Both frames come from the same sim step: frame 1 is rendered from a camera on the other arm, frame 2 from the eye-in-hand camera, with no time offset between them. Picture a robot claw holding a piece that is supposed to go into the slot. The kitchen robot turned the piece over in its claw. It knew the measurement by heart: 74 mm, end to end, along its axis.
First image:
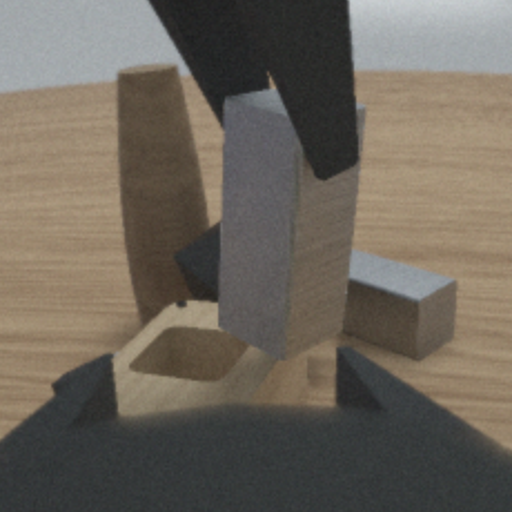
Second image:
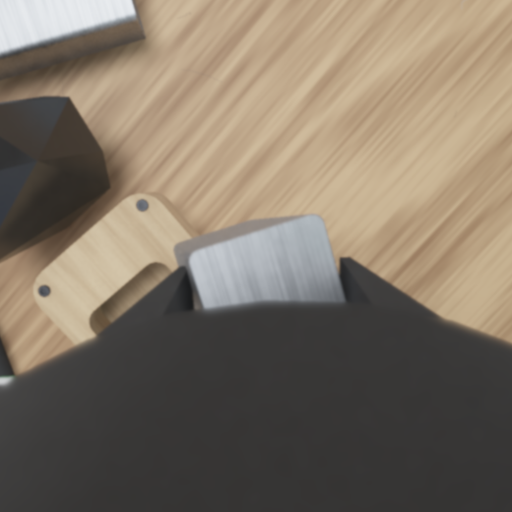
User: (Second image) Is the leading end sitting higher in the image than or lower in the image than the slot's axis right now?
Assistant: higher
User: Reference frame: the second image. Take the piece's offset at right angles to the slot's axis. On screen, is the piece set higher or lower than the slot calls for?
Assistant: higher
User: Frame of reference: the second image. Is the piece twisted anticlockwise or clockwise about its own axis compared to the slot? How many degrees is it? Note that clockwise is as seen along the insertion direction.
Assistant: clockwise, 23°
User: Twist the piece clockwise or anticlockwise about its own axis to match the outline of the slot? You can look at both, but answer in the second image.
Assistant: anticlockwise
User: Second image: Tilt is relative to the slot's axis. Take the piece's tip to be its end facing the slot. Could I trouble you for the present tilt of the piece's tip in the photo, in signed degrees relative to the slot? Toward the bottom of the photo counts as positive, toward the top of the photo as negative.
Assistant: +4°
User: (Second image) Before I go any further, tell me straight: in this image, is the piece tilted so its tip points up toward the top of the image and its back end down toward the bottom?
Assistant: No
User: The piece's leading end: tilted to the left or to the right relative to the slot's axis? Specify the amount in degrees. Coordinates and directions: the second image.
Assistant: left, 6°
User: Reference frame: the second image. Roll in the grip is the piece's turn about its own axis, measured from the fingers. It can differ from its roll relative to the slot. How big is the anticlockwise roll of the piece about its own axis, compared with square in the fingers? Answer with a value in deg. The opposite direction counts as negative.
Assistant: +14
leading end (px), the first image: [280, 328]
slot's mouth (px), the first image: [192, 352]
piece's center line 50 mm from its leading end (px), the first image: [290, 180]
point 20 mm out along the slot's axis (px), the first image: [186, 299]
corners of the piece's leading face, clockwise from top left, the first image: [214, 325], [277, 298], [345, 331], [283, 363]
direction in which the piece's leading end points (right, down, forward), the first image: [-0.02, 0.80, 0.59]
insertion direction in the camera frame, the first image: [0.10, 0.83, 0.54]
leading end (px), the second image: [228, 274]
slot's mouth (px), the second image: [153, 325]
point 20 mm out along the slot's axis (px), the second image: [148, 339]
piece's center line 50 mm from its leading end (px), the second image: [254, 289]
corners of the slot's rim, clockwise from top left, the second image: [82, 320], [157, 255], [224, 330], [150, 392]
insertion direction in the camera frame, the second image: [-0.06, -0.22, 0.97]
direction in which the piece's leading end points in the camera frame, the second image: [-0.16, -0.14, 0.98]
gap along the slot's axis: 13.7 mm
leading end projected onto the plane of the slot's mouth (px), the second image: [227, 268]
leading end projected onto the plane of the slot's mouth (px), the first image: [282, 365]
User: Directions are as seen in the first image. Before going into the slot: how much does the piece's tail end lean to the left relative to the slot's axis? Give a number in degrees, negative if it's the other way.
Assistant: -6
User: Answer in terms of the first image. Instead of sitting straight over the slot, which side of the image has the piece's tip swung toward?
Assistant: Left
